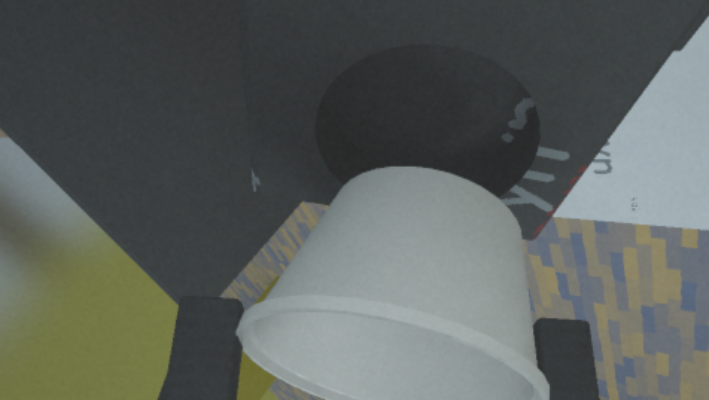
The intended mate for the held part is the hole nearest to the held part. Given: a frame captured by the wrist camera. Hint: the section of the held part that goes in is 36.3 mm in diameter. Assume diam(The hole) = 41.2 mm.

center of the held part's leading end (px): [426, 232]
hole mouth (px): [426, 145]
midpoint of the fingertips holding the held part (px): [392, 316]
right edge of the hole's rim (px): [537, 151]
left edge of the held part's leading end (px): [335, 214]
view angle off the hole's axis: 46 degrees
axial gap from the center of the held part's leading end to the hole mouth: 12.7 mm
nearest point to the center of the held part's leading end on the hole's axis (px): [422, 201]
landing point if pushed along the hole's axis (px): [429, 179]
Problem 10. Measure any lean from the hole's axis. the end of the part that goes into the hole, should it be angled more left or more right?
left
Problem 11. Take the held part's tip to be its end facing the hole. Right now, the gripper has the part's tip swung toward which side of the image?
Right
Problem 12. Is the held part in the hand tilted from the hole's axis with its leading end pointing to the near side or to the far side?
near side
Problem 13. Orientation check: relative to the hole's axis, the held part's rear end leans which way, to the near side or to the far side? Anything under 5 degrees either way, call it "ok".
ok
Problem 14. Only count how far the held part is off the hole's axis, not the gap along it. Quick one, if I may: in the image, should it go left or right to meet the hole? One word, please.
left
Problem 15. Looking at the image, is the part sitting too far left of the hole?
No
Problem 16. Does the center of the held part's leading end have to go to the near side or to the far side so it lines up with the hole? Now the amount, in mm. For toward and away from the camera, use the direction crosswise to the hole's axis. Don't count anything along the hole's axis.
9.0 mm to the near side
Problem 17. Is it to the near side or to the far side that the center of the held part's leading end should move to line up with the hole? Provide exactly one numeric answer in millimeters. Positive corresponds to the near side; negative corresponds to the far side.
+9.0
